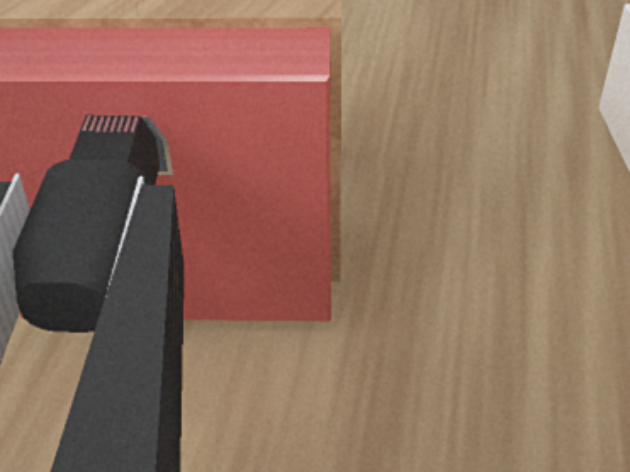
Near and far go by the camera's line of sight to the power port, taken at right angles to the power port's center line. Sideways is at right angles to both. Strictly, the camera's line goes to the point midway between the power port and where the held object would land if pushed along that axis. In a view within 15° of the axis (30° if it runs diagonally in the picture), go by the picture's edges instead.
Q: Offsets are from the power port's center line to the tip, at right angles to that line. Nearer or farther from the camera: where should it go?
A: farther
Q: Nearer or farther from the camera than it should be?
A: nearer
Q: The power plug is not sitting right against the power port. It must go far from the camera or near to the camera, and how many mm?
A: Far from the camera, by 1 mm.
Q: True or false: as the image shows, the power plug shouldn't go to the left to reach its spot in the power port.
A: True
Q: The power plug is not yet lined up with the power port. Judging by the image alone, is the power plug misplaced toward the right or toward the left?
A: Toward the left
